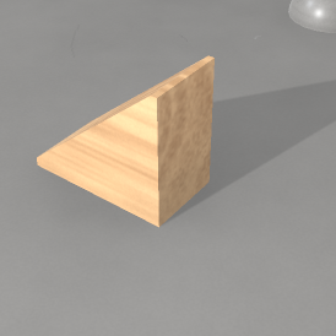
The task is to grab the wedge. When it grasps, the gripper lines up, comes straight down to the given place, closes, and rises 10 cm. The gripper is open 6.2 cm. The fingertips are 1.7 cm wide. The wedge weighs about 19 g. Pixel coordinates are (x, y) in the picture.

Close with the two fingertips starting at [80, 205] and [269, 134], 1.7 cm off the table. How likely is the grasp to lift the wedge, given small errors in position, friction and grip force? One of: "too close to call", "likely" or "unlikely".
too close to call
